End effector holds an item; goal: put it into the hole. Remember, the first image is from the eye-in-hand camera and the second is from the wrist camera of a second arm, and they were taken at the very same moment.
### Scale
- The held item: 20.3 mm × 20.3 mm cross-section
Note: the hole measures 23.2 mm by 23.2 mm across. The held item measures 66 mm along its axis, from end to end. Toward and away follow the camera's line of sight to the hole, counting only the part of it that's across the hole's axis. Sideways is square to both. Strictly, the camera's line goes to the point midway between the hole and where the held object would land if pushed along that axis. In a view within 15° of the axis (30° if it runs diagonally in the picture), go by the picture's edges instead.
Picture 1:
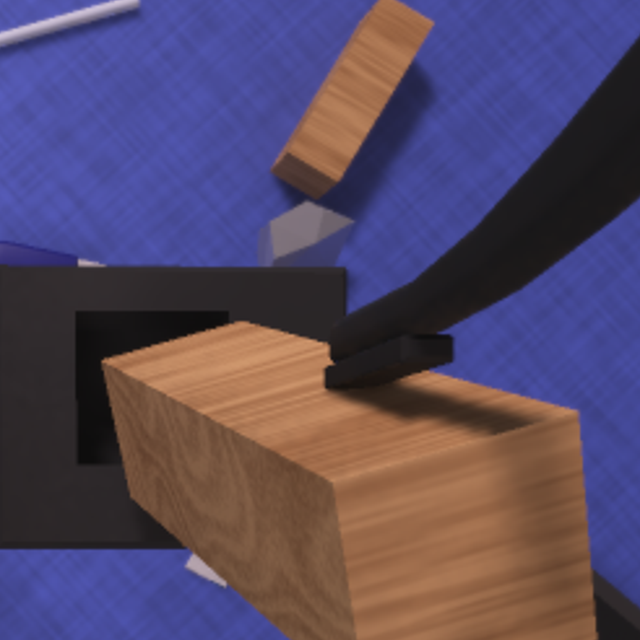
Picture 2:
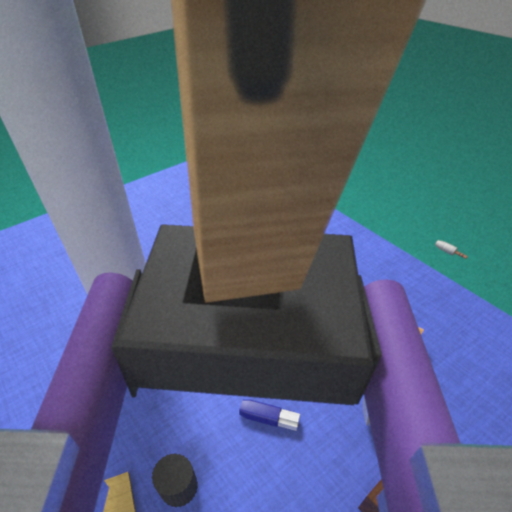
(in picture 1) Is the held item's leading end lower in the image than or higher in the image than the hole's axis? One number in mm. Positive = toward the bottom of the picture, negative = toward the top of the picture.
4.9
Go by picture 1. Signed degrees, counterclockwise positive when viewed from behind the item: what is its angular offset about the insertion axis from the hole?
+15.9
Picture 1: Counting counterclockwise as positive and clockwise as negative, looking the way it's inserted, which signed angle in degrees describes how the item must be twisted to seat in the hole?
-15.9°
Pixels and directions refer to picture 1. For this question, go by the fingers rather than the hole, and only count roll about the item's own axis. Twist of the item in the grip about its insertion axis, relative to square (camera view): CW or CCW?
CCW
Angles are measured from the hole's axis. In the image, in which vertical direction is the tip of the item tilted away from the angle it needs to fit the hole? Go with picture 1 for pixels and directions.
Up
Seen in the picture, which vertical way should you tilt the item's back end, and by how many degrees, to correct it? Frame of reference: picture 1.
Up, 17.5°
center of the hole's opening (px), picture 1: [153, 387]
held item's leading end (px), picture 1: [185, 410]
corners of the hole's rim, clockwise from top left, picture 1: [75, 310], [228, 311], [230, 465], [76, 465]
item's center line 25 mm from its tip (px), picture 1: [258, 450]
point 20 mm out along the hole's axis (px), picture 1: [191, 367]
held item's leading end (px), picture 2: [244, 254]
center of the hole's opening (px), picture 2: [237, 272]
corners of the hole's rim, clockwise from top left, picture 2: [198, 239], [284, 245], [283, 310], [182, 303]
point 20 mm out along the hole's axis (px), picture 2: [236, 200]
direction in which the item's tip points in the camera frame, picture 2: [-0.05, 0.39, 0.92]
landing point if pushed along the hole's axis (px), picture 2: [244, 285]
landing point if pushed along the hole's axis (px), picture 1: [167, 417]
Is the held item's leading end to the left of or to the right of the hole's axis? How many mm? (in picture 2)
right, 1.7 mm
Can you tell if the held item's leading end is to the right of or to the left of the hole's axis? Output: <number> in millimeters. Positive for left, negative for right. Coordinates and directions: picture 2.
-1.7
